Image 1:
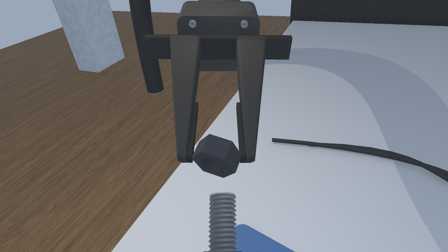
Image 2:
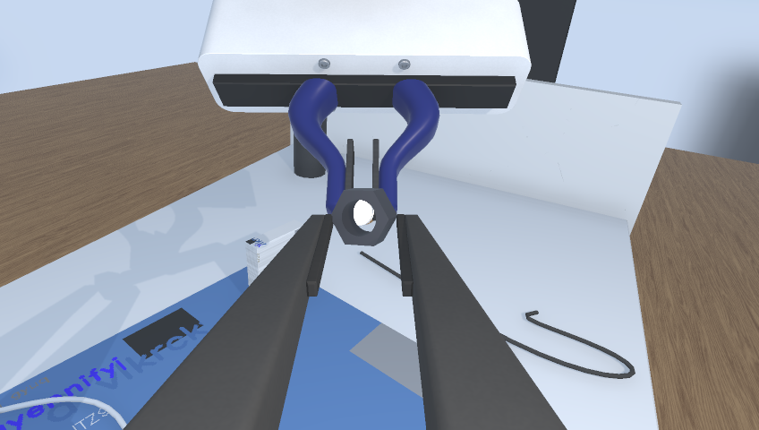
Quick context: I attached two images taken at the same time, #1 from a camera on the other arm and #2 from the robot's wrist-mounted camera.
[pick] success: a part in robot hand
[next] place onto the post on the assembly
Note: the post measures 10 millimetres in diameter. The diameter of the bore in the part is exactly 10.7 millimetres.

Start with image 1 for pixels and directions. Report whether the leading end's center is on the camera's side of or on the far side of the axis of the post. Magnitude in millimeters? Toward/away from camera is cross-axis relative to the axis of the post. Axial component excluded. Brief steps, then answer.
Leading end at [212, 165], post at [222, 195]
Gap along the axis ≈ 11.7 mm
Pushed straight on, it lands at [212, 195]
Its miss has a component of 0.3 px away from the camera
Scale that way ≈ 0.75 px/mm
Offset = 0.3 / 0.75 = 0.4 mm
=> far side, 0.4 mm

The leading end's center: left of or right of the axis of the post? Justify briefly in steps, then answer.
Leading end at [212, 165], post at [222, 195]
Gap along the axis ≈ 11.7 mm
Pushed straight on, it lands at [212, 195]
Its miss has a component of 10.4 px left
Scale that way ≈ 2.71 px/mm
Offset = 10.4 / 2.71 = 3.8 mm
=> left

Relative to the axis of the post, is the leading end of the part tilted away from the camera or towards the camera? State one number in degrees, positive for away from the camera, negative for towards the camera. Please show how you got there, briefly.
Leading end at [212, 165]
10 mm back along its center line: [221, 145]
If it were straight, that would be at [213, 142]
The difference has a component of 1.0 px away from the camera
At about 1.07 px/mm, that's 1.0 / 1.07 = 0.9 mm
Its back end leans asin(0.9 / 10) = 5° that way, so its leading end points towards the camera
=> -5

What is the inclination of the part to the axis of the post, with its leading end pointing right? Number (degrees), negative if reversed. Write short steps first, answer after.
Leading end at [212, 165]
10 mm back along its center line: [221, 145]
If it were straight, that would be at [213, 142]
The difference has a component of 8.5 px right
At about 2.46 px/mm, that's 8.5 / 2.46 = 3.5 mm
Its back end leans asin(3.5 / 10) = 20° that way, so its leading end points left
=> -20
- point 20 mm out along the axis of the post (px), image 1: [222, 146]
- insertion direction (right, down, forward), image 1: [0.00, 0.88, -0.47]
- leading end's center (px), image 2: [369, 214]
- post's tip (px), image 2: [358, 211]
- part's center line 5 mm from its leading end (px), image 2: [363, 216]
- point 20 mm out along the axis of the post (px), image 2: [355, 213]
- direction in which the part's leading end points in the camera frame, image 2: [0.34, -0.13, 0.93]
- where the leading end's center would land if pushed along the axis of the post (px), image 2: [370, 213]
